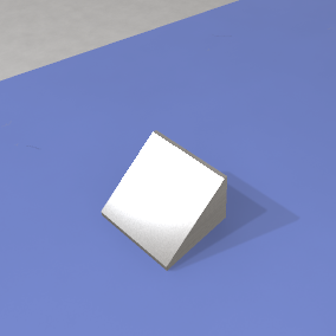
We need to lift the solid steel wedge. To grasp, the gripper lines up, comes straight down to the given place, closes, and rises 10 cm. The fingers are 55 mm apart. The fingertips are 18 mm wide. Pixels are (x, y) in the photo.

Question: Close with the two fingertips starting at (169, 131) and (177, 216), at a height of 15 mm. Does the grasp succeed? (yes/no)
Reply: no
